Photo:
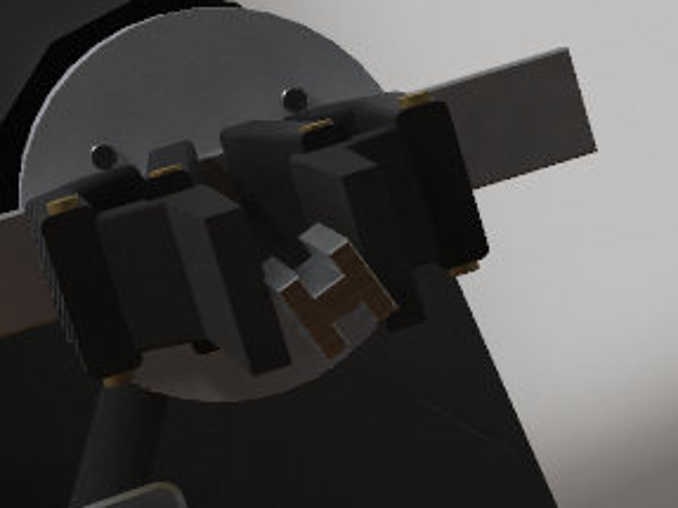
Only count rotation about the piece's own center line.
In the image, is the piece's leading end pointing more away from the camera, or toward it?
Toward
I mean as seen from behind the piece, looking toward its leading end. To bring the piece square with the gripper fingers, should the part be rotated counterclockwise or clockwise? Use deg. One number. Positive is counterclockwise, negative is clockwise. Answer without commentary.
19
